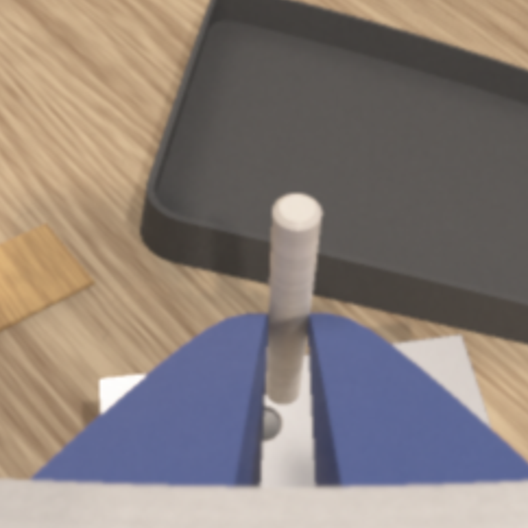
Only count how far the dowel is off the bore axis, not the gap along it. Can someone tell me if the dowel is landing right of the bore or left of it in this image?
It's landing right of it.
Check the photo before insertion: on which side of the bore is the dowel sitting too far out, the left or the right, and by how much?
The right, 5 mm
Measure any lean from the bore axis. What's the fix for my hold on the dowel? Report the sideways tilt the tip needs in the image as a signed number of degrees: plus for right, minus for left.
2°
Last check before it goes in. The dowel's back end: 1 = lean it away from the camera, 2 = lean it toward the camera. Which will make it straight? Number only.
1
